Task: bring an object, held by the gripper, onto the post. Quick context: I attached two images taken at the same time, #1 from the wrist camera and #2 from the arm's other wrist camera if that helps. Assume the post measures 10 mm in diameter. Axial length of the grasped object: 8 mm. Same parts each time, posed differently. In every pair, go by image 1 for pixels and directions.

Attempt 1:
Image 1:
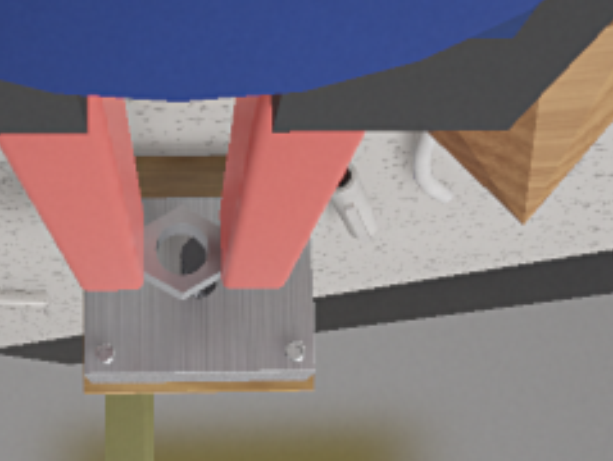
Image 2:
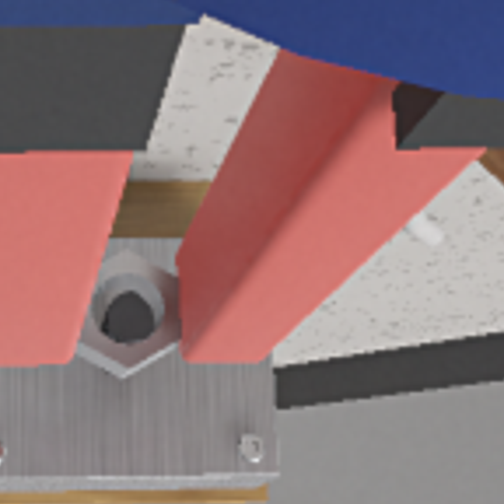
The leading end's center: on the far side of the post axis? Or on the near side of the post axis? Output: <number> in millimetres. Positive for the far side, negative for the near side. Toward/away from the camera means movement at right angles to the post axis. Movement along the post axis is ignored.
-6.0

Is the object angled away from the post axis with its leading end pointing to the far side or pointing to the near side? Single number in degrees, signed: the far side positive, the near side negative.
2

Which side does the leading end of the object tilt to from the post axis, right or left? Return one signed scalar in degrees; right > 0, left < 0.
-1

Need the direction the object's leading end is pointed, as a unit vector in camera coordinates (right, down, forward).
[-0.04, 0.10, 0.99]

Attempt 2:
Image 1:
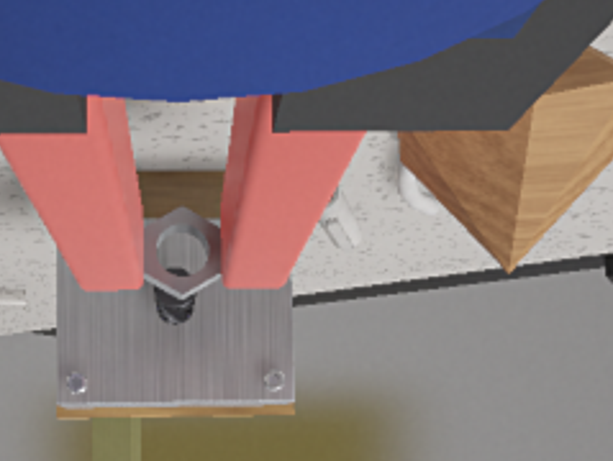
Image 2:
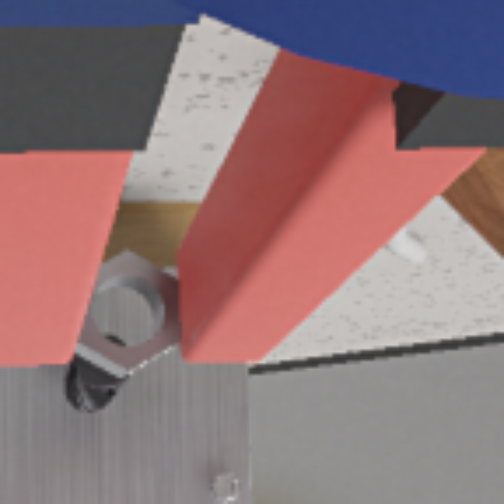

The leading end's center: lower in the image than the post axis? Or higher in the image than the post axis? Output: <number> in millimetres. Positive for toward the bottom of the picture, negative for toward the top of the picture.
-4.2

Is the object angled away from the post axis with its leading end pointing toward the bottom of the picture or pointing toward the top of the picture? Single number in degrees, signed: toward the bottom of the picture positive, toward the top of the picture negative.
-3

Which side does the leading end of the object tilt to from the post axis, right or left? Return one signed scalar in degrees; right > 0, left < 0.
-2

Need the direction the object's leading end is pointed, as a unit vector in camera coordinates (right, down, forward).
[-0.07, 0.05, 1.00]

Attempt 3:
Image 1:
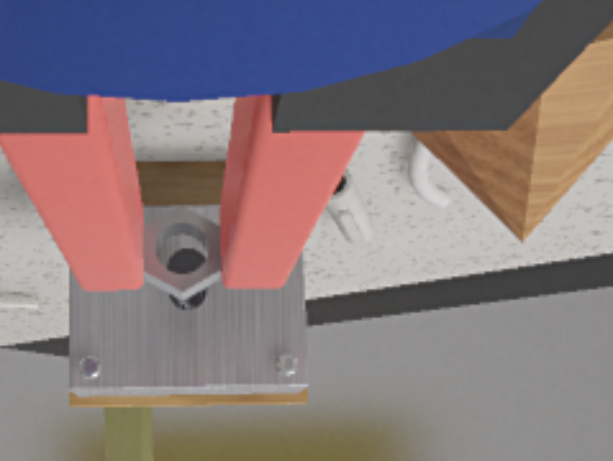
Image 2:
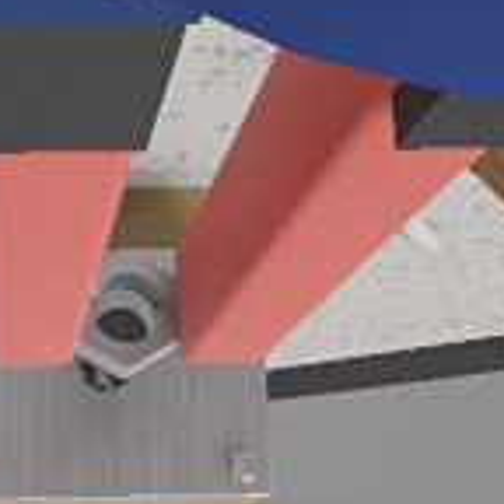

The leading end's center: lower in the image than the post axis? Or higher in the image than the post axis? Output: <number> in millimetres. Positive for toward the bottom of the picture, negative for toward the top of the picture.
1.0

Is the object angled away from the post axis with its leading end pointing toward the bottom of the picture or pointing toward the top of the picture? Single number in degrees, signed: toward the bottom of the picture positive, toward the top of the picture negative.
0

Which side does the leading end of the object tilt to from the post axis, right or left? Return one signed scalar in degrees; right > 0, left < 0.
0

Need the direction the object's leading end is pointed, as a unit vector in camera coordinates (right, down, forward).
[-0.02, 0.14, 0.99]

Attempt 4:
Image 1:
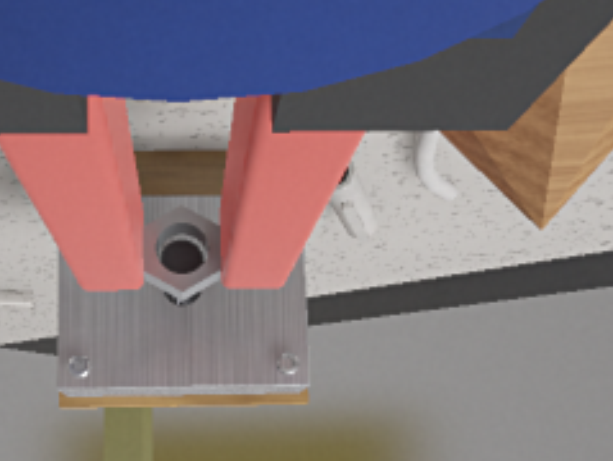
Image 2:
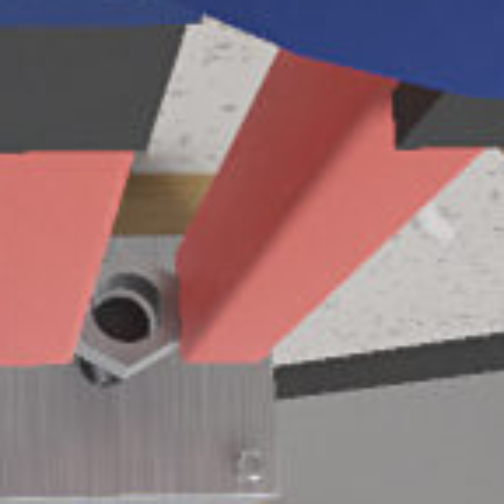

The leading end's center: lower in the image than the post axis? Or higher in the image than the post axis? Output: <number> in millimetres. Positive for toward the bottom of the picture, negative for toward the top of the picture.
0.0

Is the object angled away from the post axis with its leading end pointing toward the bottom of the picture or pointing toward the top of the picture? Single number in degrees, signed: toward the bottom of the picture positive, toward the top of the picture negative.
0

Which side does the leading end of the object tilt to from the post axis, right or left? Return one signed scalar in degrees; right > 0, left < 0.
0

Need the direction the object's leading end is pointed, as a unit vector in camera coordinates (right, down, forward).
[-0.02, 0.14, 0.99]

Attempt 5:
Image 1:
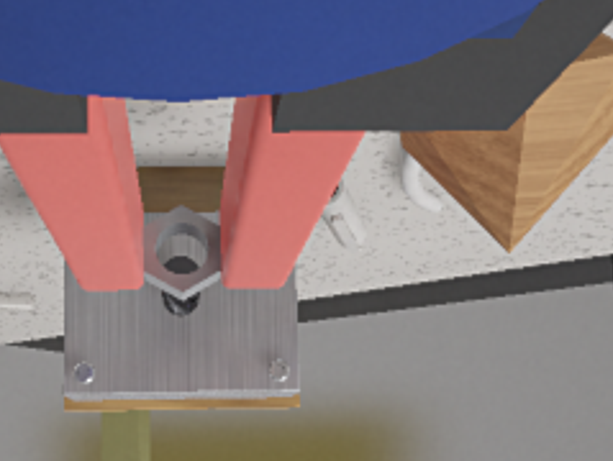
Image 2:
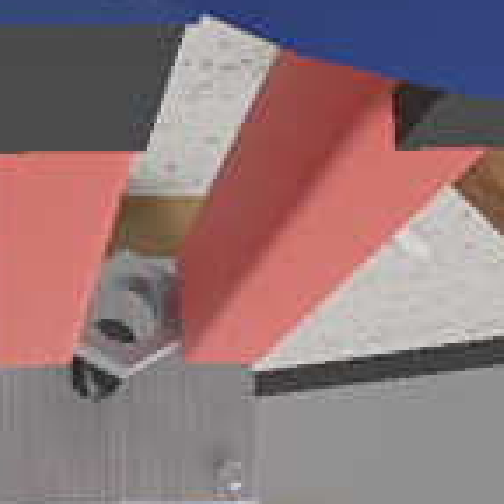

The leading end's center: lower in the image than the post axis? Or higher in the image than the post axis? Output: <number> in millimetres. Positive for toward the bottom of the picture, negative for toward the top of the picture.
-0.3

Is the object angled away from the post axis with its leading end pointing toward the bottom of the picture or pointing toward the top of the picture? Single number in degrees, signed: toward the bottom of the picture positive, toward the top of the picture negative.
0

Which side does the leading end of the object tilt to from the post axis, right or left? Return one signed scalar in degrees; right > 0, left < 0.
0

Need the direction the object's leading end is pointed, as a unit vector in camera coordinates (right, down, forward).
[-0.03, 0.13, 0.99]

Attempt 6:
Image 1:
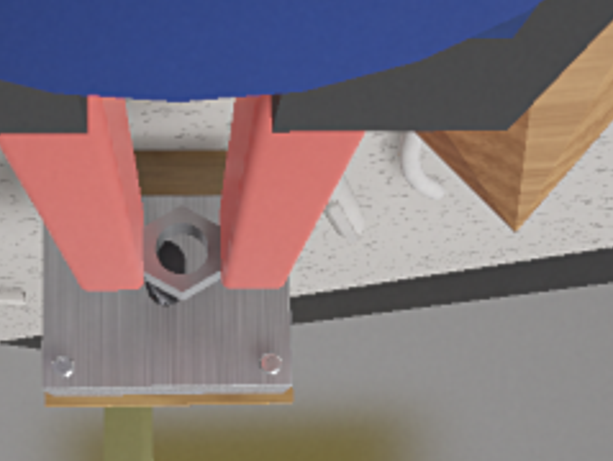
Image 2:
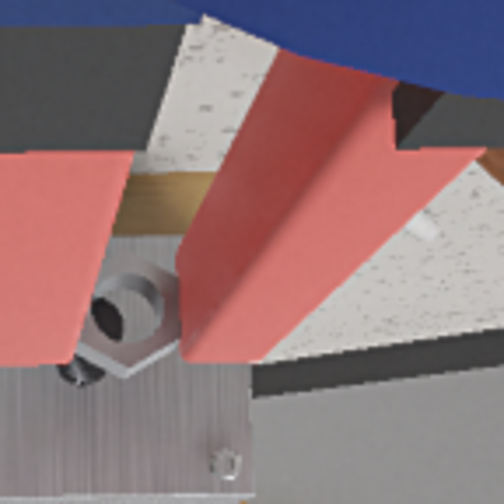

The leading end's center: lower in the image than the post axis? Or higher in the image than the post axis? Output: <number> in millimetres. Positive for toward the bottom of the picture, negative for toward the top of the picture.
0.0

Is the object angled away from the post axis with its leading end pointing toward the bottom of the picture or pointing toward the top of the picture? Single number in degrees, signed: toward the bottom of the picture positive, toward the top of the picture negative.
-1

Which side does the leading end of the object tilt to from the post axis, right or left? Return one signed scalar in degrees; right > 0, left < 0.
0

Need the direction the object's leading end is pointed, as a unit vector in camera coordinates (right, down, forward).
[-0.01, 0.12, 0.99]
